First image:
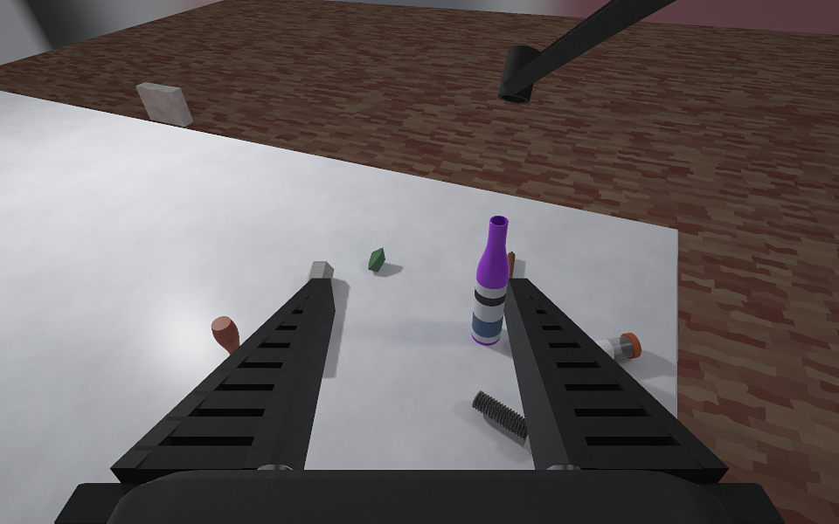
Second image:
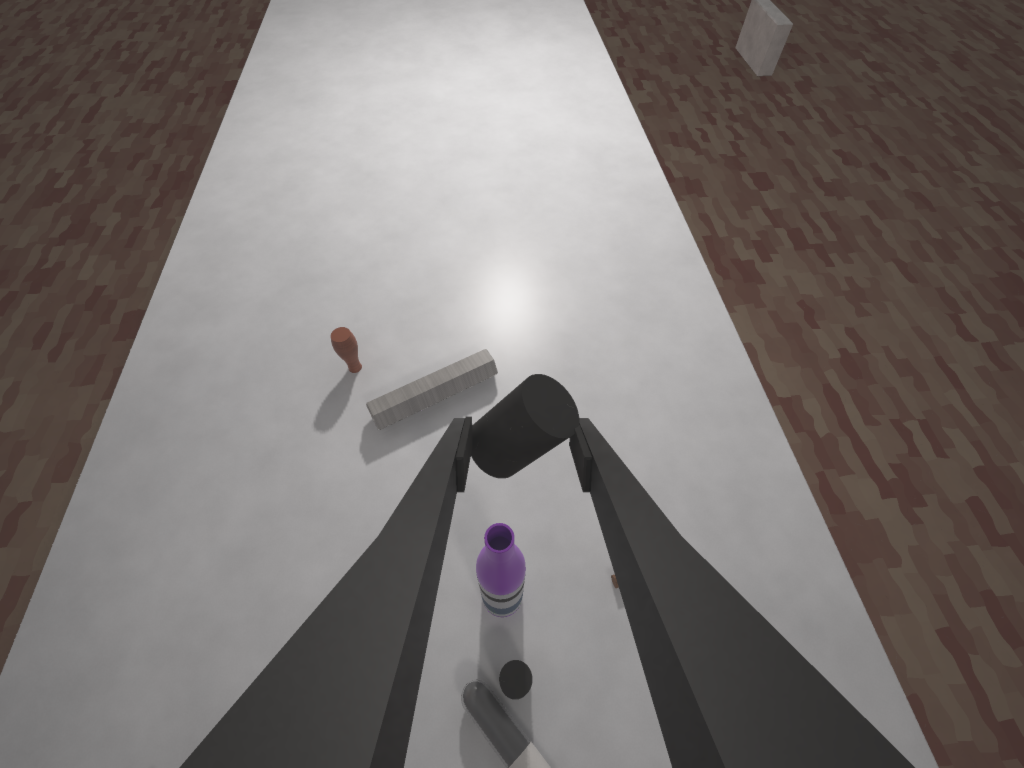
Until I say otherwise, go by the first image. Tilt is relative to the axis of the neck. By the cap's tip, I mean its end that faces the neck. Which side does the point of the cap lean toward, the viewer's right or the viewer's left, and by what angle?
The viewer's left, 7°
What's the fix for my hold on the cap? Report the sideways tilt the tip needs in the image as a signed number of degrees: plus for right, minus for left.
7°
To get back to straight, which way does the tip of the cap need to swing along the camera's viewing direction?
Away from the camera
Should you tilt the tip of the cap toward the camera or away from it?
away
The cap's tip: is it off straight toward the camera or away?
Toward, by 34°.
